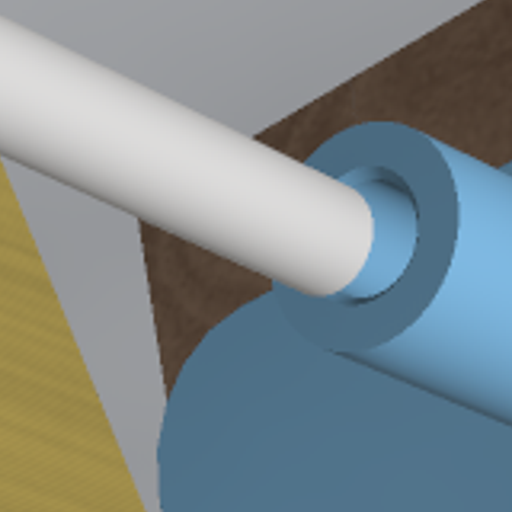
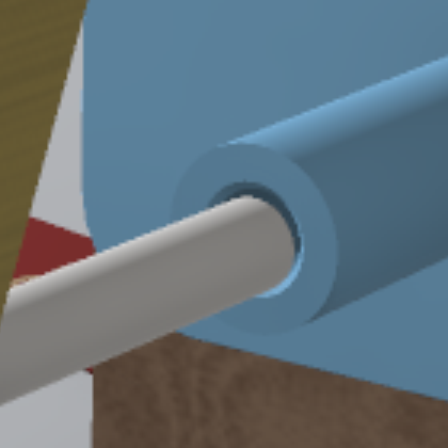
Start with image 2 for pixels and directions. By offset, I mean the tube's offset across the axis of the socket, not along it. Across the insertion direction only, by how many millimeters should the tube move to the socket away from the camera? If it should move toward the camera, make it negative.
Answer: +1 mm
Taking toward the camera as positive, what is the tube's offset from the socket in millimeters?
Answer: 1 mm
